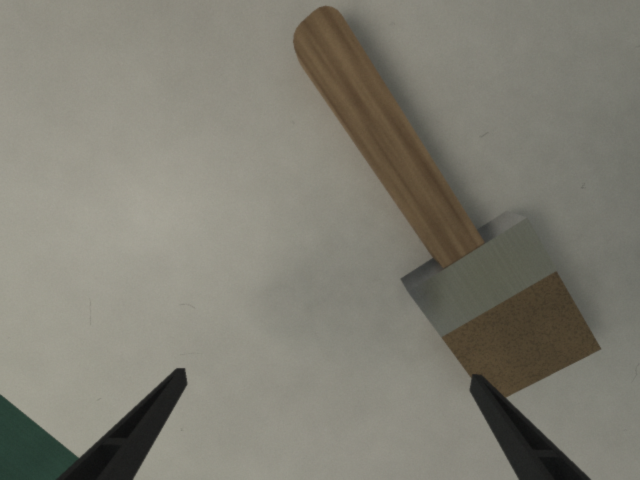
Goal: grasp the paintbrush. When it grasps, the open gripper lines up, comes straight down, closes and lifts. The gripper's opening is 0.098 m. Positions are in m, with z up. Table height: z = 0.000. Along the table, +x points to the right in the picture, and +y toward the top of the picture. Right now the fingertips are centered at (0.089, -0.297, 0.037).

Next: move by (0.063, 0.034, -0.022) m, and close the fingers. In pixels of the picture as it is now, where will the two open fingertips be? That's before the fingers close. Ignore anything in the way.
(365, 264) and (629, 267)

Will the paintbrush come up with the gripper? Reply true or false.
false

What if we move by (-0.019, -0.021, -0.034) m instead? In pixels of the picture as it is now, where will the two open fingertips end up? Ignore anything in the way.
(187, 359) and (390, 364)
